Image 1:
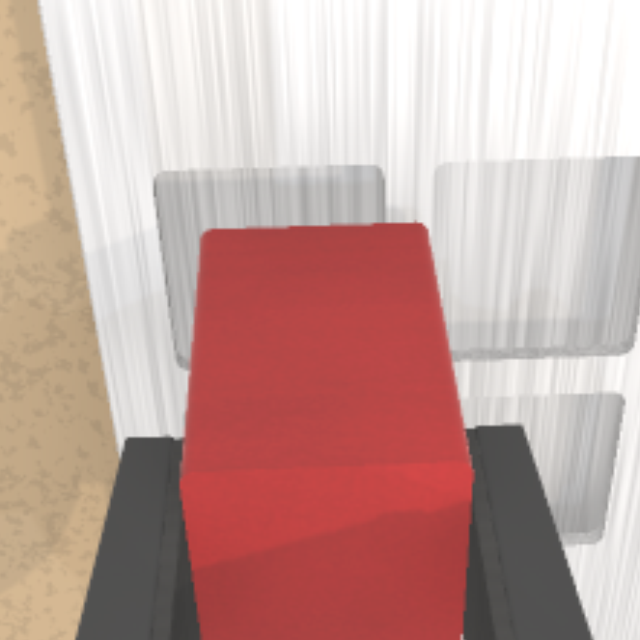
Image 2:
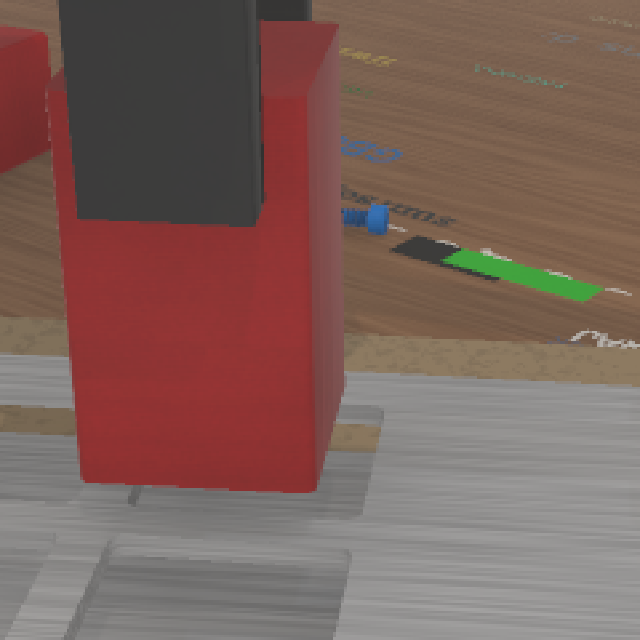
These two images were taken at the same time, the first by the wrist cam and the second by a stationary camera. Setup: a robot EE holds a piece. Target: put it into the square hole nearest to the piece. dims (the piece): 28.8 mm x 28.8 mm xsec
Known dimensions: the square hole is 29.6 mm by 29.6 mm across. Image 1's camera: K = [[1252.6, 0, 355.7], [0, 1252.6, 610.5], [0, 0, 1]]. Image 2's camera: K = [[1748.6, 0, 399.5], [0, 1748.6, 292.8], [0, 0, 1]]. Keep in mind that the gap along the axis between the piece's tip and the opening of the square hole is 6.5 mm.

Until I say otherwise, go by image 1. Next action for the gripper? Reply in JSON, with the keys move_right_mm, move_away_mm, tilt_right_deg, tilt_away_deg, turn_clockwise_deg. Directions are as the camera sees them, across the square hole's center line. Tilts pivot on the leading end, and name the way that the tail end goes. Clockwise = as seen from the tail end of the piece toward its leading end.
{"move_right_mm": -5.7, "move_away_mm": -4.2, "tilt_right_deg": 0, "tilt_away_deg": 0, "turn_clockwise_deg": 0}

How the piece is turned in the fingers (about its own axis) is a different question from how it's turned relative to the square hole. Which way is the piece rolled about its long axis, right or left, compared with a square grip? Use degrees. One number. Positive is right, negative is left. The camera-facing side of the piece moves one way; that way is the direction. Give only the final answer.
0
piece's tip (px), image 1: (318, 326)
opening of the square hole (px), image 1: (274, 273)
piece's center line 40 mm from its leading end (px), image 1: (327, 519)
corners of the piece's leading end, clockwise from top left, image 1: (199, 229), (428, 221), (423, 411), (219, 419)
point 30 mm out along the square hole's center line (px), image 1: (273, 400)
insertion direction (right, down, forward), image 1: [-0.04, -0.69, 0.72]
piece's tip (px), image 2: (219, 429)
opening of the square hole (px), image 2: (261, 454)
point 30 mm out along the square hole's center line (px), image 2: (255, 243)
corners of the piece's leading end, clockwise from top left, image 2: (134, 371), (346, 381), (315, 494), (77, 482)
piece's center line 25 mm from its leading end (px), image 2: (209, 248)
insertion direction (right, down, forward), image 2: [-0.01, 0.91, 0.42]
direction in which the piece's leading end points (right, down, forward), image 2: [0.00, 0.91, 0.42]
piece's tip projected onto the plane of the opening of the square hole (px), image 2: (220, 473)
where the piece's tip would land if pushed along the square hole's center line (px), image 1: (317, 301)
